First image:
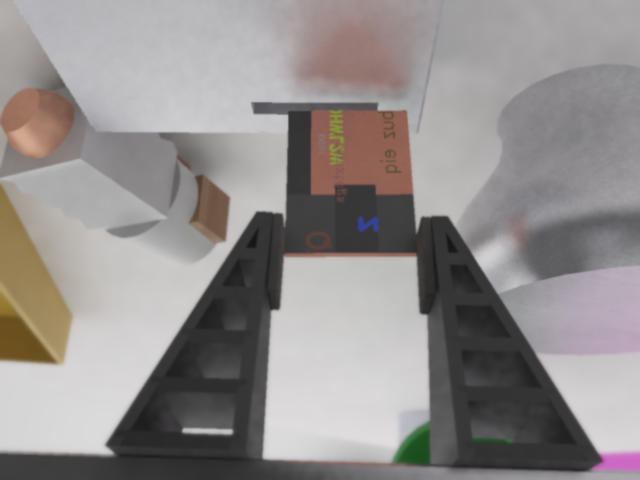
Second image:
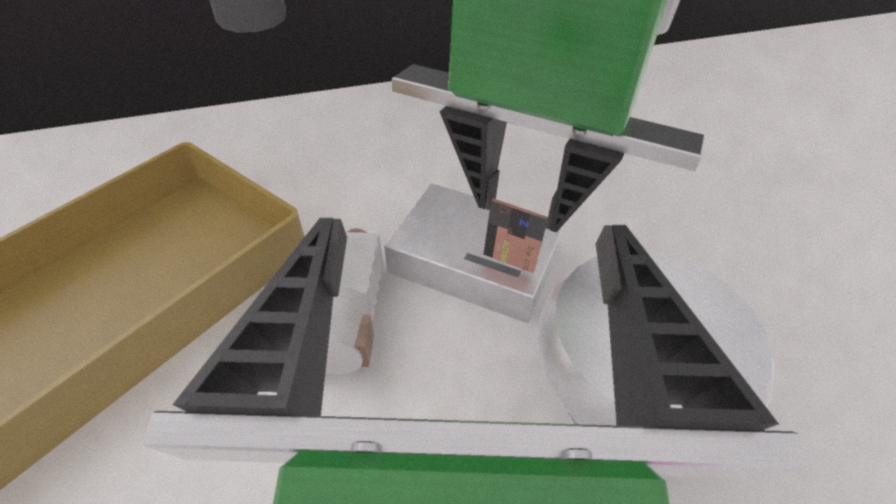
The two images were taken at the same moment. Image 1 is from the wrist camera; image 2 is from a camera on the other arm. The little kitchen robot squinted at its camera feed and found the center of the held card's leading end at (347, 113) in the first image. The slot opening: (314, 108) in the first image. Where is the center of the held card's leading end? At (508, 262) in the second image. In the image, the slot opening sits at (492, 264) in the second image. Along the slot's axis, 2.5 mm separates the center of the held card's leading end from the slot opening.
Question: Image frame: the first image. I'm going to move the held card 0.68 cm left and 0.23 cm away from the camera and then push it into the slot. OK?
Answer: Not yet. Swing the held card's back end 3° away from the camera, pivoting on its leading end. Then make that move, and push it straight in.
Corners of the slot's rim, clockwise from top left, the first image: (250, 102), (378, 102), (377, 115), (253, 114)
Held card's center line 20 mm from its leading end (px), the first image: (349, 197)
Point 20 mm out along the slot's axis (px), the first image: (311, 193)
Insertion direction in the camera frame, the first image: [0.03, -0.91, 0.40]
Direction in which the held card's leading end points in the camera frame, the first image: [0.00, -0.89, 0.45]
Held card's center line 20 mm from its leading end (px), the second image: (515, 230)
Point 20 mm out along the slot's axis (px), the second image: (495, 233)
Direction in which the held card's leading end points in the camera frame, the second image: [-0.05, 0.71, 0.70]
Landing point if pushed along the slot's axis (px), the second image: (508, 266)
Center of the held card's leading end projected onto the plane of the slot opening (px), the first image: (347, 102)
